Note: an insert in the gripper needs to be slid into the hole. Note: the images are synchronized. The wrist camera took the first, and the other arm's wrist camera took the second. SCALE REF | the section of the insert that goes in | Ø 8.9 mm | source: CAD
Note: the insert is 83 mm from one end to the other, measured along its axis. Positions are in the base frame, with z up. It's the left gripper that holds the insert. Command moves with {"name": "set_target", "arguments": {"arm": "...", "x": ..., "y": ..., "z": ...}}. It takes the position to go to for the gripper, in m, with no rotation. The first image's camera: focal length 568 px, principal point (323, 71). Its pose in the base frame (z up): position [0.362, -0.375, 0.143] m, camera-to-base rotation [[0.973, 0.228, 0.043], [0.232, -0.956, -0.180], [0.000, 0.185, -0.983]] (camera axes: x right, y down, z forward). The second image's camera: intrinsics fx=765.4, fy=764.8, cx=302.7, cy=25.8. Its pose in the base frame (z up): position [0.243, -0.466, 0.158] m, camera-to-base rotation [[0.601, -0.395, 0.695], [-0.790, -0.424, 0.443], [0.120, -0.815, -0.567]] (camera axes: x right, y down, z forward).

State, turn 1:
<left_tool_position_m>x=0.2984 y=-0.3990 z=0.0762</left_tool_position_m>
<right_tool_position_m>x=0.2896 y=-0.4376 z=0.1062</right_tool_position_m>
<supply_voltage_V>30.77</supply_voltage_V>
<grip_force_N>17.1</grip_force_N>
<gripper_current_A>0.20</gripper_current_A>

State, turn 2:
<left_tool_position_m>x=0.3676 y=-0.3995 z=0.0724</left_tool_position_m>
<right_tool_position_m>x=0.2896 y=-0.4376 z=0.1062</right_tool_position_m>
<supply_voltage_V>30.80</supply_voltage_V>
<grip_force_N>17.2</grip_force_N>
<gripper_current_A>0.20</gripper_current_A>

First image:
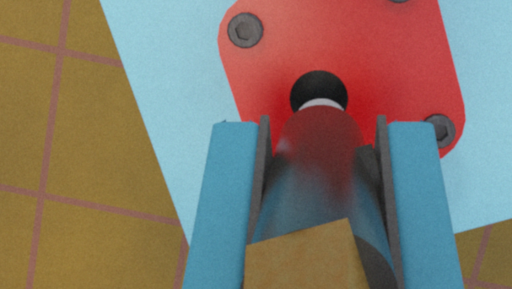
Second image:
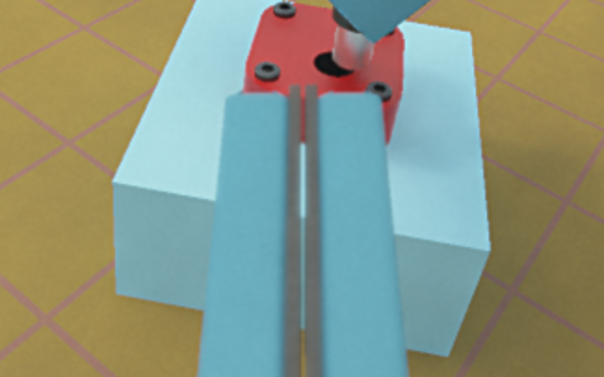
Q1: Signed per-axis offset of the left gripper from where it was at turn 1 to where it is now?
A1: x=0.0692 y=-0.0005 z=-0.0038
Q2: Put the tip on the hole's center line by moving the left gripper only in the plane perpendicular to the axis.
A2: {"name": "set_target", "arguments": {"arm": "left", "x": 0.3664, "y": -0.3961, "z": 0.0724}}
